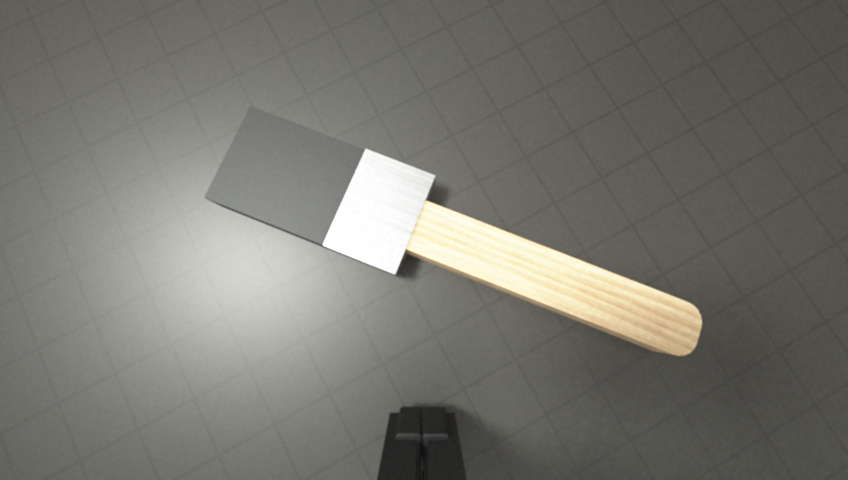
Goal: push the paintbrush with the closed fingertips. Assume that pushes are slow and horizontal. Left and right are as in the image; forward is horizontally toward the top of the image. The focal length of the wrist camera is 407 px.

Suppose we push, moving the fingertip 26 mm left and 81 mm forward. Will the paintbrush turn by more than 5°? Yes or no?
Yes
